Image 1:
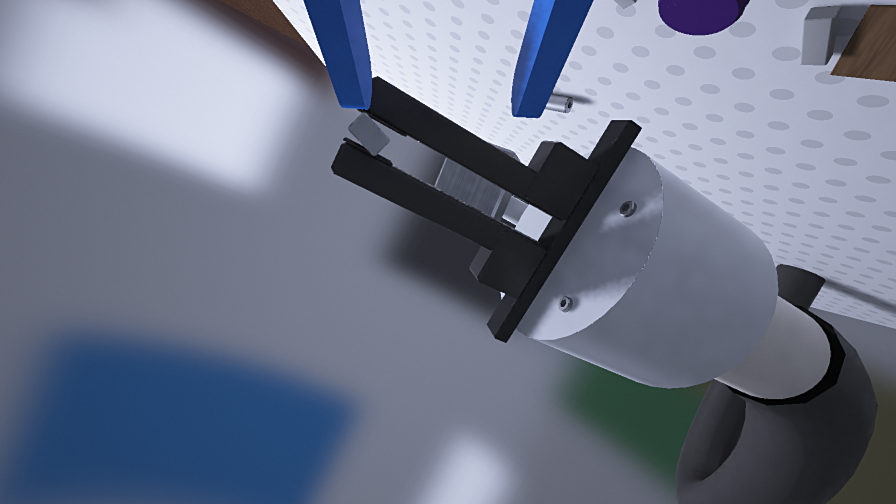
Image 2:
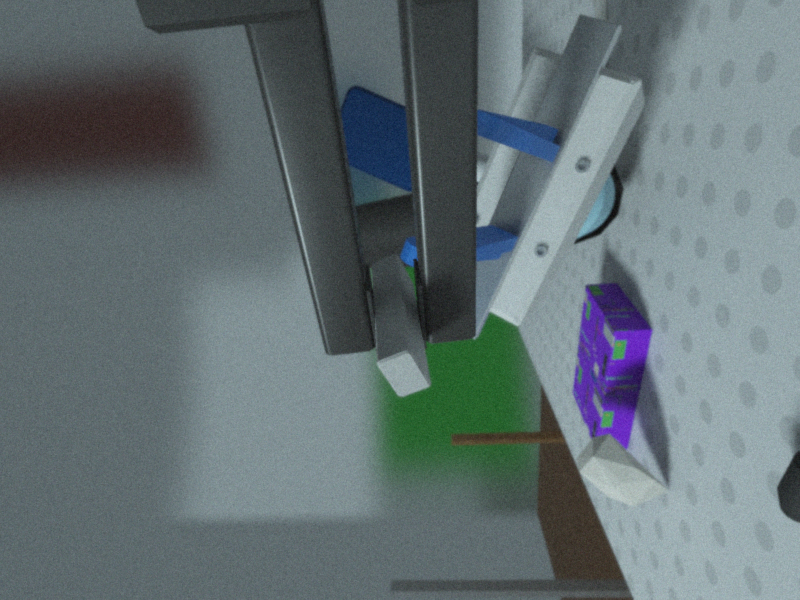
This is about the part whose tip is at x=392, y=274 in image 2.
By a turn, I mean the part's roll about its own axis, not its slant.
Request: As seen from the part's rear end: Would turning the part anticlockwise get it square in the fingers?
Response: no

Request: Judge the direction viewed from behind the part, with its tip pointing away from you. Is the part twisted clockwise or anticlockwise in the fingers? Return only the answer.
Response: anticlockwise

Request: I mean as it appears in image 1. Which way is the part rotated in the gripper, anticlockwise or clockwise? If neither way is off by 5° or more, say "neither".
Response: clockwise
